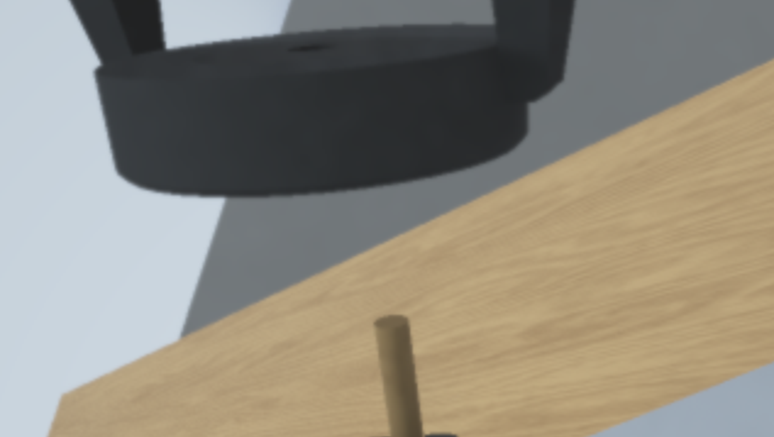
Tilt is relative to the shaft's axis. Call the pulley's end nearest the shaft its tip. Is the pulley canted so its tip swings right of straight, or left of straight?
Left
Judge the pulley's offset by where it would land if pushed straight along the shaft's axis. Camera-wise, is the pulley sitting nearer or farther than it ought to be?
nearer
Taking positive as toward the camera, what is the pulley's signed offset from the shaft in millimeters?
+8.9 mm
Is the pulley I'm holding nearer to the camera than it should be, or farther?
It's nearer than it should be.
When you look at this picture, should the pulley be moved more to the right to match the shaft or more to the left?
right
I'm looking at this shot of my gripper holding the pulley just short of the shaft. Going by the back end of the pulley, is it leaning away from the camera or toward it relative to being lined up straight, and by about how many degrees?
Away from the camera, 3°
